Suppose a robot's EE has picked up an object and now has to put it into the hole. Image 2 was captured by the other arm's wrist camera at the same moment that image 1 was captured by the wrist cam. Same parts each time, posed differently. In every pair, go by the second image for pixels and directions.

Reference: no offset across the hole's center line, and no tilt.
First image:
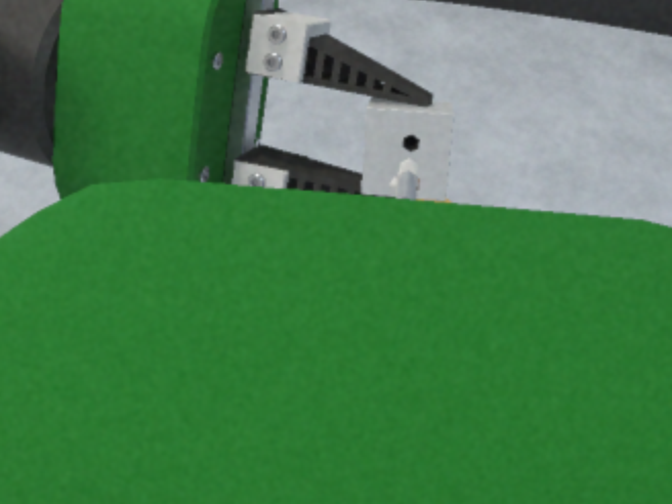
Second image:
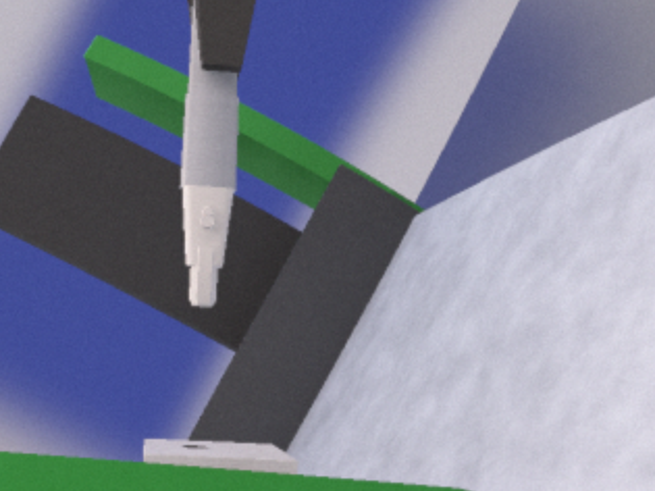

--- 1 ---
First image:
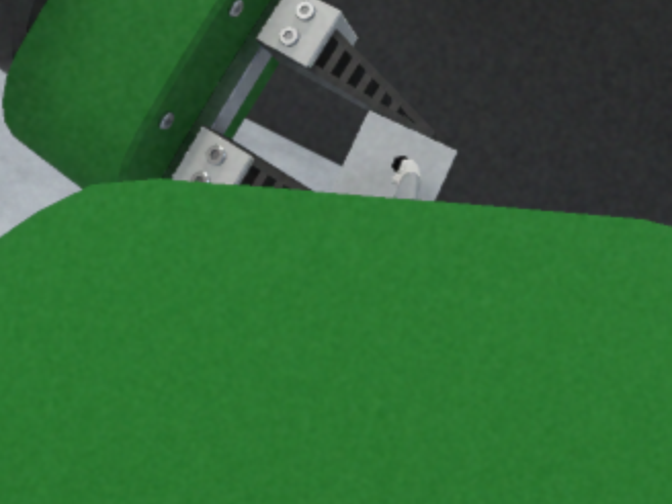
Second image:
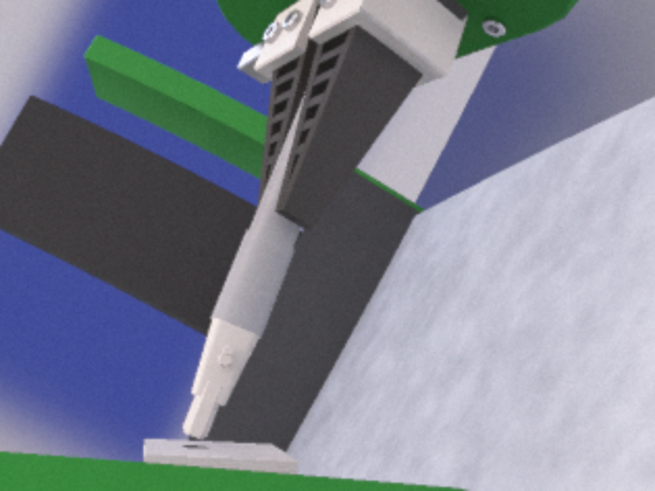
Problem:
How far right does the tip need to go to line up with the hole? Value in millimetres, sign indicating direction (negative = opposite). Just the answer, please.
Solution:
0.4
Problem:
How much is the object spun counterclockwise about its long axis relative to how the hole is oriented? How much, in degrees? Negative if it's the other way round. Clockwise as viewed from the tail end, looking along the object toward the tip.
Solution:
1.0
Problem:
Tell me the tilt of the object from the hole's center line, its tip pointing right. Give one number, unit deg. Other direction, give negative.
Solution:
-18.6
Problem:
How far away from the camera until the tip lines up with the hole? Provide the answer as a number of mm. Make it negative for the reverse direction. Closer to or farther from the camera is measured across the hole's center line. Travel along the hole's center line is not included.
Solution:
-1.8
